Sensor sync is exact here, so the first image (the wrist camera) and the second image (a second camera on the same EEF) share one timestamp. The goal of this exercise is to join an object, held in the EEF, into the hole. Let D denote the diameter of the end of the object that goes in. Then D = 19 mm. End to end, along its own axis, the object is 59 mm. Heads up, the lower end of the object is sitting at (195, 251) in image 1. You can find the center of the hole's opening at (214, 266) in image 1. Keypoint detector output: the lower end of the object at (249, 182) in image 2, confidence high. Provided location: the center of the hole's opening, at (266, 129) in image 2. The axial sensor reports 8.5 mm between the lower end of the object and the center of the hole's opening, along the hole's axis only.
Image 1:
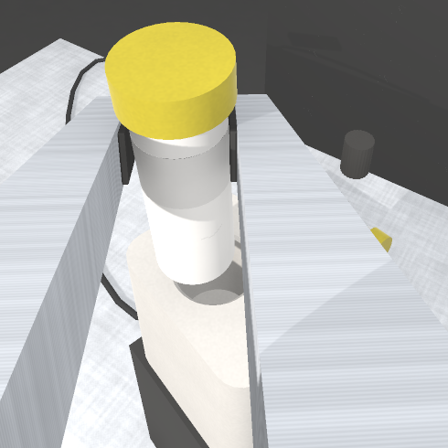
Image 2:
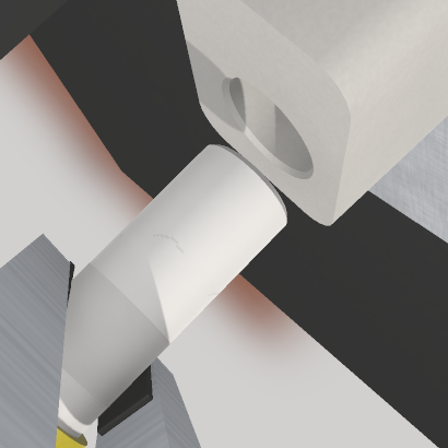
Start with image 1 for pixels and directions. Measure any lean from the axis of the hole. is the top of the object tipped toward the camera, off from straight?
yes

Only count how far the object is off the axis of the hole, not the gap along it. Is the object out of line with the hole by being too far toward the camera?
Yes

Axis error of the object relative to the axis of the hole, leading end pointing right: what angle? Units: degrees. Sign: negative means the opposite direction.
2

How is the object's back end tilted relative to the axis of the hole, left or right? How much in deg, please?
2° left
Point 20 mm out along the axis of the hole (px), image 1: (212, 214)
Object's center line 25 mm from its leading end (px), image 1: (187, 185)
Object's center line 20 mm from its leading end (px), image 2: (167, 265)
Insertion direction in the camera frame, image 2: [0.73, -0.68, 0.06]
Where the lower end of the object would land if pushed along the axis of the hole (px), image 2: (285, 149)
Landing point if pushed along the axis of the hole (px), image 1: (197, 272)
